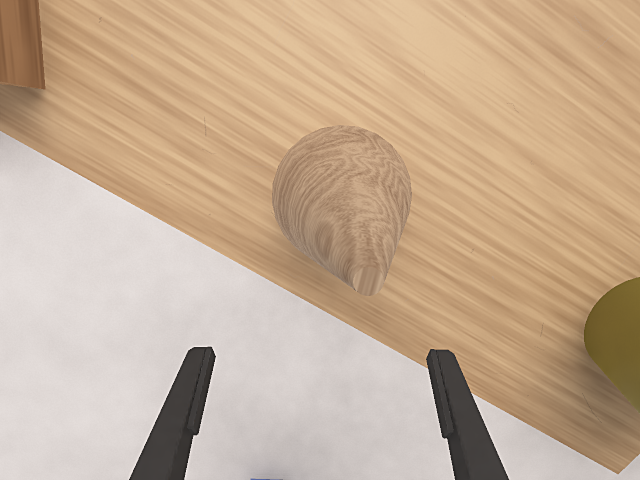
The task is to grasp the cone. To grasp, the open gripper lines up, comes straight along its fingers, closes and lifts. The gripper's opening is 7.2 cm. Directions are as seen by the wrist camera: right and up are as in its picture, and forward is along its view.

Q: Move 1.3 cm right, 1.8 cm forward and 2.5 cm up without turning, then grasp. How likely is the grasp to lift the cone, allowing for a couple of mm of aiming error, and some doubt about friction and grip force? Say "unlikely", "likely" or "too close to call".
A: unlikely

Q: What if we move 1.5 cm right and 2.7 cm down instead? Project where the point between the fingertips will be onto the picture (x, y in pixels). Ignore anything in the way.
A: [364, 433]

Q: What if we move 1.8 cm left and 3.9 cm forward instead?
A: [280, 325]

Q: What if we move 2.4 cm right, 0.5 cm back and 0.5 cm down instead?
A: [394, 373]

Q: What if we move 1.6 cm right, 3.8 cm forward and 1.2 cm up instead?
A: [357, 297]
